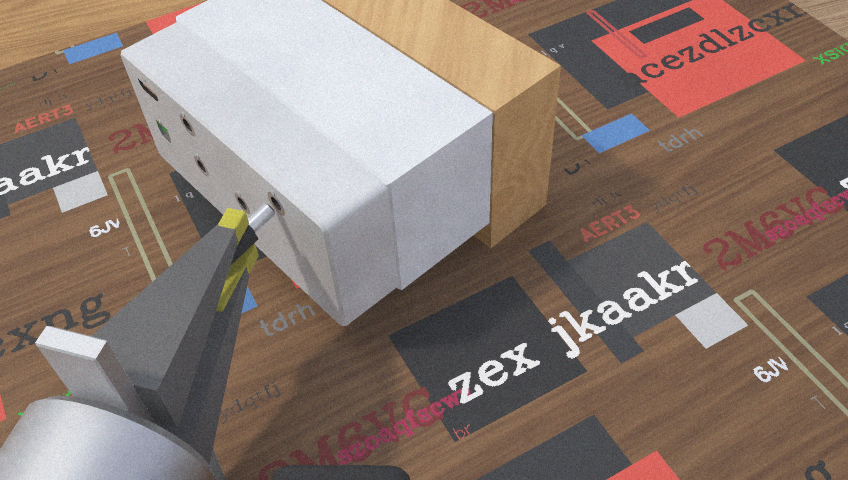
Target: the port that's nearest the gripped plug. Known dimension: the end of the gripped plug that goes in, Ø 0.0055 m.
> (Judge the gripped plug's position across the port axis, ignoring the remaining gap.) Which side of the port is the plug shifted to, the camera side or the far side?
The far side, 2 mm.
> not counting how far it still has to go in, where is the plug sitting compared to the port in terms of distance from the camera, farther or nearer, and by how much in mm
farther, 2 mm
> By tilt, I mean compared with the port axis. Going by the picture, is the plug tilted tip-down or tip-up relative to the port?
tip-up
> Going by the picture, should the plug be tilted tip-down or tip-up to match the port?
tip-down
